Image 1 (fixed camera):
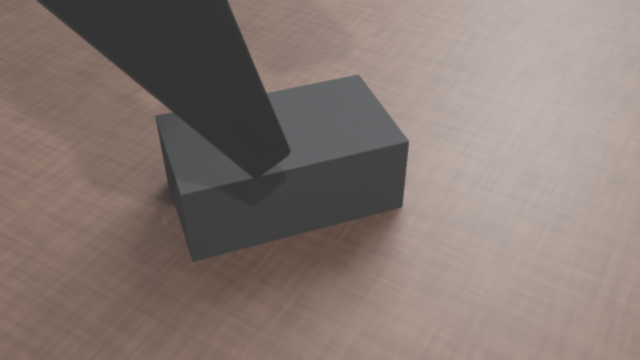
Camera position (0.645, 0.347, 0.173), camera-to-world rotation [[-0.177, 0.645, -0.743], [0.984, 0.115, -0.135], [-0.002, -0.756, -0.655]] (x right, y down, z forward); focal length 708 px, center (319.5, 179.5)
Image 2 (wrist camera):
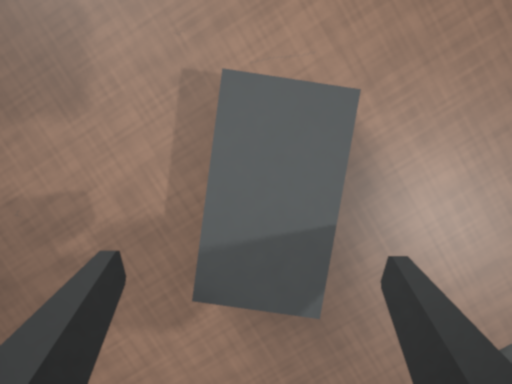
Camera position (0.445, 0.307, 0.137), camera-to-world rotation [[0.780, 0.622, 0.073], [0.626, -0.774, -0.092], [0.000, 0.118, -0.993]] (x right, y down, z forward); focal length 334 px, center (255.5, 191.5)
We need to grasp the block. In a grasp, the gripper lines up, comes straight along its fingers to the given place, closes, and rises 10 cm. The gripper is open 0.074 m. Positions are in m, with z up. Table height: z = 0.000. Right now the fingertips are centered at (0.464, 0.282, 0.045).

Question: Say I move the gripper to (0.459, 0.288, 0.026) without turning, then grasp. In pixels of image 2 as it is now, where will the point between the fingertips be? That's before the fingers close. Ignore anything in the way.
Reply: (254, 223)

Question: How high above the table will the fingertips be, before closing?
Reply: 0.026 m

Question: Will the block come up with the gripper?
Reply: Yes.

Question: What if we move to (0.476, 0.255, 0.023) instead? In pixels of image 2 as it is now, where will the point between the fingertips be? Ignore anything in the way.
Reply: (233, 320)

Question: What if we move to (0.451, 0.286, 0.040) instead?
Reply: (228, 220)

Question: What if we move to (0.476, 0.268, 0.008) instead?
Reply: (255, 278)

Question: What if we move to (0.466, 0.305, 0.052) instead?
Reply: (314, 212)

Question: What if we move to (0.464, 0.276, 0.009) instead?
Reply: (246, 245)
